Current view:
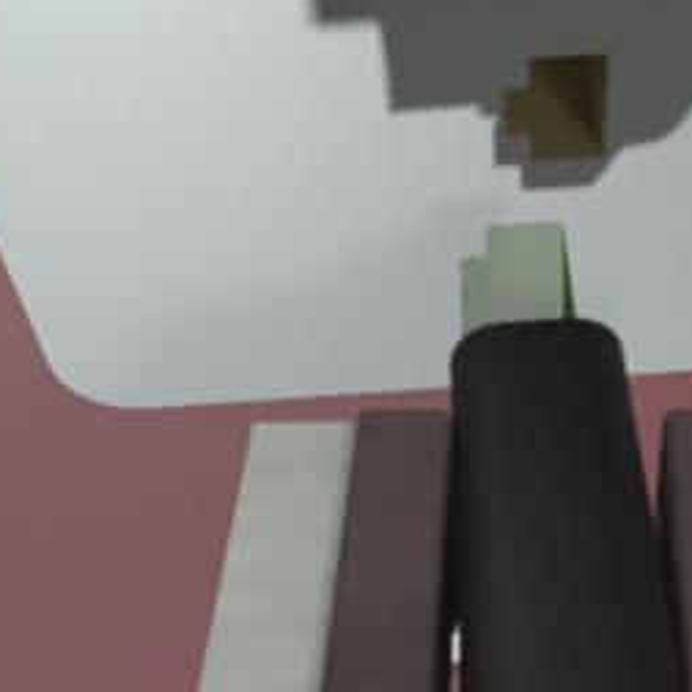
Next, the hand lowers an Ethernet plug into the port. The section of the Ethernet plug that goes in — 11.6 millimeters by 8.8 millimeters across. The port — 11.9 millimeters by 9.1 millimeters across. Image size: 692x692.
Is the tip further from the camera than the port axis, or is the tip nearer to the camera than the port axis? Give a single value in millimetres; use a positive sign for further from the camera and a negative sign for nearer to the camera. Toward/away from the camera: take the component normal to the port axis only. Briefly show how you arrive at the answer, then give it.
Tip at [525, 274], port at [568, 109]
Gap along the axis ≈ 11.2 mm
Pushed straight in, it lands at [516, 186]
Its miss has a component of 69.9 px further from the camera
Scale that way ≈ 8.24 px/mm
Offset = 69.9 / 8.24 = 8.5 mm
Final answer: 8.5

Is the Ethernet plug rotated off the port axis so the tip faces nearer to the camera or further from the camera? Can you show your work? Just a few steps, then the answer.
If it were straight, the Ethernet plug would be seen about 47° from end-on
It's seen about 41° from end-on
Its rear end leans 47 - 41 = 6° nearer to the camera, so its tip points further from the camera
Final answer: further

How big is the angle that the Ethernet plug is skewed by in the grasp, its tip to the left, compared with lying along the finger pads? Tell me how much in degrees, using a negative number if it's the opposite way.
5

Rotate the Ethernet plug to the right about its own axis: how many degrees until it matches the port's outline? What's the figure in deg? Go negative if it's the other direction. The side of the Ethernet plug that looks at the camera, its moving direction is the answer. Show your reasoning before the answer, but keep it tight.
Across its tip, its midline runs from [474, 277] to [575, 270]
Matched to the port, that would run from [474, 277] to [575, 270]
So it's rolled about 0°
Final answer: 0

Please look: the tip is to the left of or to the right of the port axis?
left

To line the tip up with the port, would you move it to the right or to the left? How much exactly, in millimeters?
right, 5.4 mm
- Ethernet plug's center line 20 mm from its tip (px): [542, 450]
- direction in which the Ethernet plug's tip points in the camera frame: [-0.09, -0.62, 0.78]
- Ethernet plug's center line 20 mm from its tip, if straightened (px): [543, 466]
